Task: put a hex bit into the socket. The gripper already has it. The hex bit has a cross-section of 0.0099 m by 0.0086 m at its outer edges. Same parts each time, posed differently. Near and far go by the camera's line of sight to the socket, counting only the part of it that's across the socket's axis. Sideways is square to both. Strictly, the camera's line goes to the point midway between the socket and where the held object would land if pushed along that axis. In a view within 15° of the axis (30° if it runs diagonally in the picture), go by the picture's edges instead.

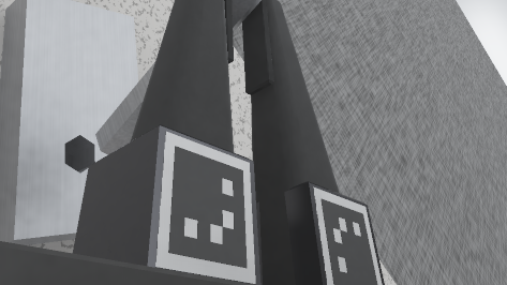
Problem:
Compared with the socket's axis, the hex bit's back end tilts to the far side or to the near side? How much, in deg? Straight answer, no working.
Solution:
9.7° to the far side
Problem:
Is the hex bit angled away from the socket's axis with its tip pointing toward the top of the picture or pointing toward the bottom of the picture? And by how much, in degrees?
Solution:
19.0° down
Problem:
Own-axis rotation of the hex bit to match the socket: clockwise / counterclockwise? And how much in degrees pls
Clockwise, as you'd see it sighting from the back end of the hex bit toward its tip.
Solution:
1.3° clockwise
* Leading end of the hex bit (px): (111, 144)

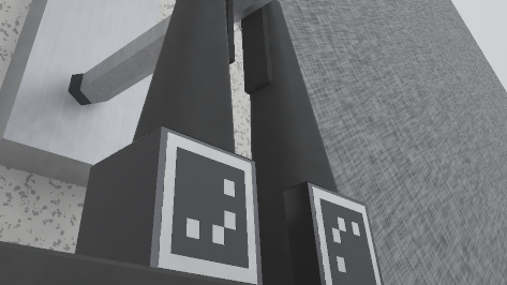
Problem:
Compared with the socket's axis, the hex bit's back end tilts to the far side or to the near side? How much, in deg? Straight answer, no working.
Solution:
1.4° to the far side
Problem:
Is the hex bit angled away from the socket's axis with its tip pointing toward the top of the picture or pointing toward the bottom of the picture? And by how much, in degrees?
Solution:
2.1° up
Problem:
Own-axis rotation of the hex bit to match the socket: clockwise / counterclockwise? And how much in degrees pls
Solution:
0.0°
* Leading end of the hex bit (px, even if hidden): (94, 88)
